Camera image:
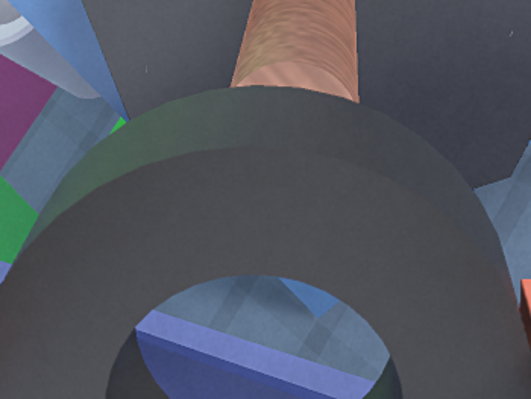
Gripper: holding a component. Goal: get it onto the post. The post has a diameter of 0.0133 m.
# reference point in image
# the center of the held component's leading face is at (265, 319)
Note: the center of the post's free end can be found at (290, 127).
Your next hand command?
It's lined up and straight, so push it straight on.
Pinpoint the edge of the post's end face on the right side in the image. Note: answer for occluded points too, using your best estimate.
(358, 134)
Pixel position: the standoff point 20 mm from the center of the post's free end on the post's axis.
(279, 229)
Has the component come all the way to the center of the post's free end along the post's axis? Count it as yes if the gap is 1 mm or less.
No
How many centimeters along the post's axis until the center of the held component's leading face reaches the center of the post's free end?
3.3 cm
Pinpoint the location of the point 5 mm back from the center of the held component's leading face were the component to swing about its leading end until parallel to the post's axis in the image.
(260, 363)
